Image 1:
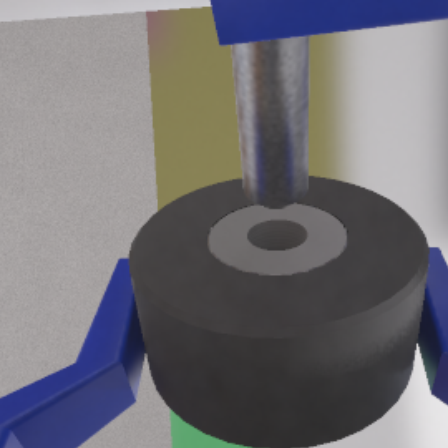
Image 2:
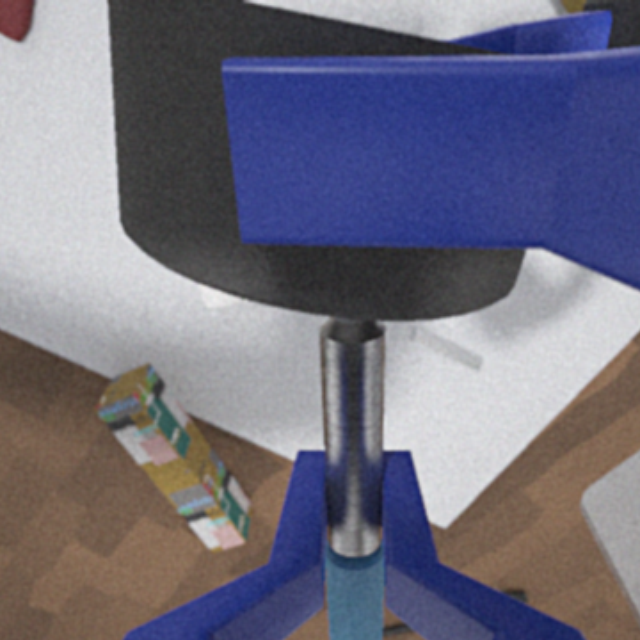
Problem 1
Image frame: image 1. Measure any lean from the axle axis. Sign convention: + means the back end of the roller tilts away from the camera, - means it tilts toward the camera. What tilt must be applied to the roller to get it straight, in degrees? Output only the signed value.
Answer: +9.9
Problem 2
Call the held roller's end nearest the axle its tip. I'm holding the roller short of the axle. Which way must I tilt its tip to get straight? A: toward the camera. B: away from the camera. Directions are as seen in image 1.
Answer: A
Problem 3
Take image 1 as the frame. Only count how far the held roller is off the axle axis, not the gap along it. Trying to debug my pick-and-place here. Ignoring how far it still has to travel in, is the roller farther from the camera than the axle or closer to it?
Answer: Farther
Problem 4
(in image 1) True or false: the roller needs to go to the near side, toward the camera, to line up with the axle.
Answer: True
